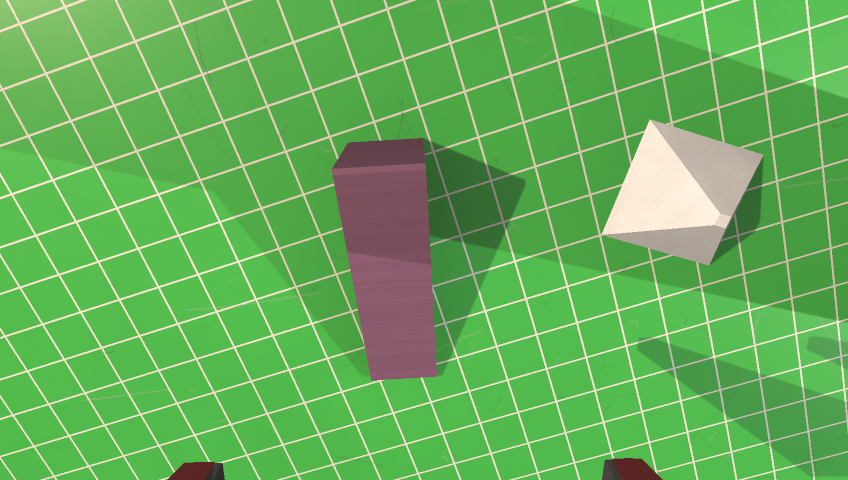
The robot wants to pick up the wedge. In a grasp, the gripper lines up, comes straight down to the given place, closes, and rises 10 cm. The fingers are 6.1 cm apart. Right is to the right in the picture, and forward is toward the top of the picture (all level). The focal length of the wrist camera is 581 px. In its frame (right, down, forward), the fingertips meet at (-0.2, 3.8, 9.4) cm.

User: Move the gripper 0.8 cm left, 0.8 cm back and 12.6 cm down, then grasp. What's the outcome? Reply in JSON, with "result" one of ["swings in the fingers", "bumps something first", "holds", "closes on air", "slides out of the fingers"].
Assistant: {"result": "holds"}

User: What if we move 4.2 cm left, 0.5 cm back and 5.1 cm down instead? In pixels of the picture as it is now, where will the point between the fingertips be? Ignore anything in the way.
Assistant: (243, 345)
